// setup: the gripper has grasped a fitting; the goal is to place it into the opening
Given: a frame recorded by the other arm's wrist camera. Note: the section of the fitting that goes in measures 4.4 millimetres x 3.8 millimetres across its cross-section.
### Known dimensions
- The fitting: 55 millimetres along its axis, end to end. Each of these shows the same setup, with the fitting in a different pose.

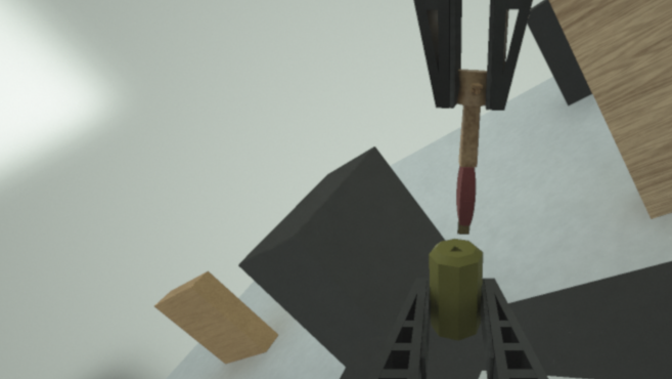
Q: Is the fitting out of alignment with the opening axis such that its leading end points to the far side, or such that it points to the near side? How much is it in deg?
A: 0°

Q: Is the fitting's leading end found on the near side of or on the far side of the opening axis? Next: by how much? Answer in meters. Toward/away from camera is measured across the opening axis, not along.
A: 0.000 m

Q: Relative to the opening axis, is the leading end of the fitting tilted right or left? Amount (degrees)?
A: 3° left
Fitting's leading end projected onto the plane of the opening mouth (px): (462, 249)

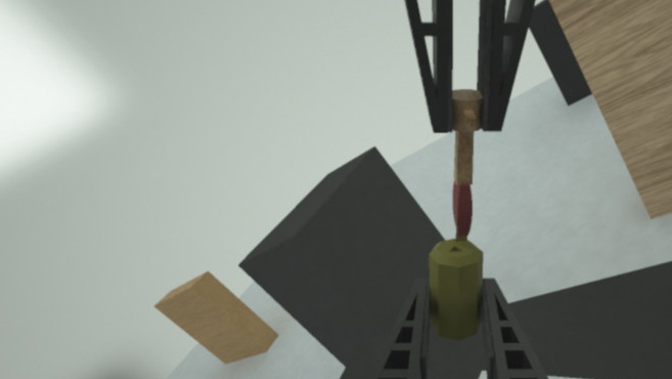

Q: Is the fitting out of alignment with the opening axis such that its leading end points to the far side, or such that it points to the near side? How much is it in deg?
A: 10° to the far side

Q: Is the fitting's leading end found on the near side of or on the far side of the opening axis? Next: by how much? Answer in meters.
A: 0.006 m to the far side

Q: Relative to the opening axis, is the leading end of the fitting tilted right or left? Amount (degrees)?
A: 1° left
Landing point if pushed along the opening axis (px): (460, 242)

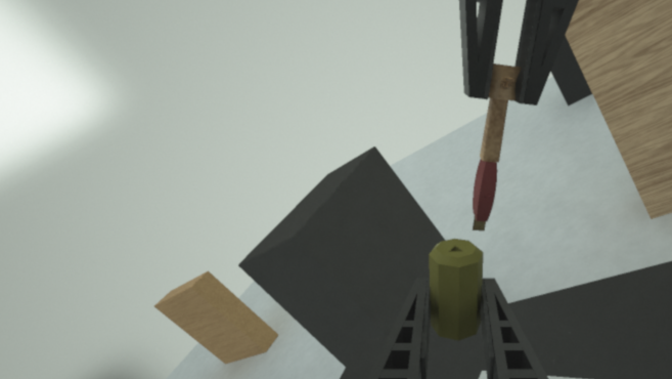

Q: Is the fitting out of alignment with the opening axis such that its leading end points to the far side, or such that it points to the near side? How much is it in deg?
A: 2° to the near side

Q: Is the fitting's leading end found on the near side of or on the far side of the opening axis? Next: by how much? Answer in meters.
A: 0.001 m to the near side

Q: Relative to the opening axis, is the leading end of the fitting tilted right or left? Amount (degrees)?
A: 7° left
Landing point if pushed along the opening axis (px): (477, 251)

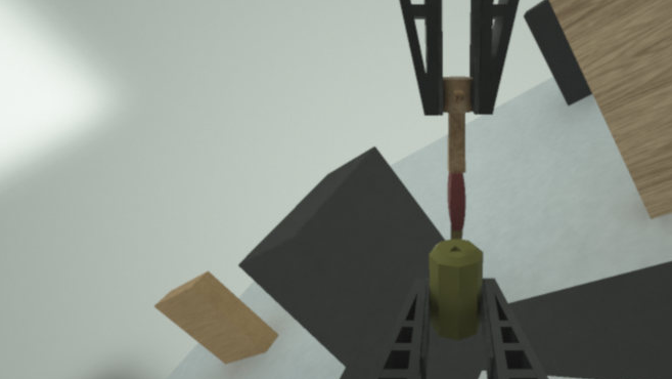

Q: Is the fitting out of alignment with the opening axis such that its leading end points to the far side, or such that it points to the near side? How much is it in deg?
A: 0°

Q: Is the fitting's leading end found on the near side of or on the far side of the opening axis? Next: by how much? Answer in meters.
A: 0.000 m

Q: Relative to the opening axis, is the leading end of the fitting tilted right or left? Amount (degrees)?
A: 0°
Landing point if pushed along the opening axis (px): (456, 249)

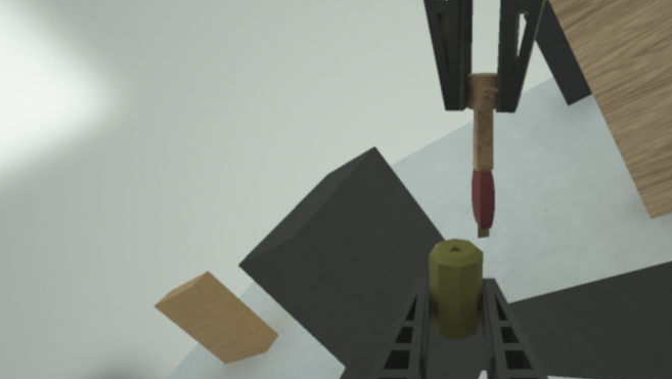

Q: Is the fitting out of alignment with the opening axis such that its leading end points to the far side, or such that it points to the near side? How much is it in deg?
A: 0°

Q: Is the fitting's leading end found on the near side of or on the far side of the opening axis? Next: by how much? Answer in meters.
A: 0.001 m to the near side

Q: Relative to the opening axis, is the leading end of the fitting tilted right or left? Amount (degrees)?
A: 2° right
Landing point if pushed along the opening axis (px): (482, 250)
